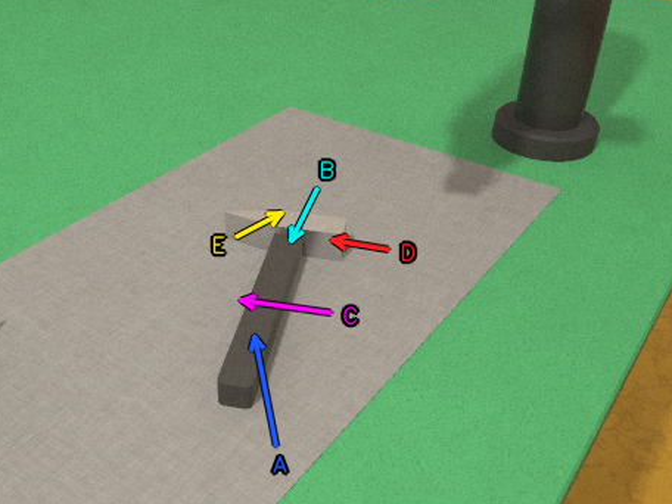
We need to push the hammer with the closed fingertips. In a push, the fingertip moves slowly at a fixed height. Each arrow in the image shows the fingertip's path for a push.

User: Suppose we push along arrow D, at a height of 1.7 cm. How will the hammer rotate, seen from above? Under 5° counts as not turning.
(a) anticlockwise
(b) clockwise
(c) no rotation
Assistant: c
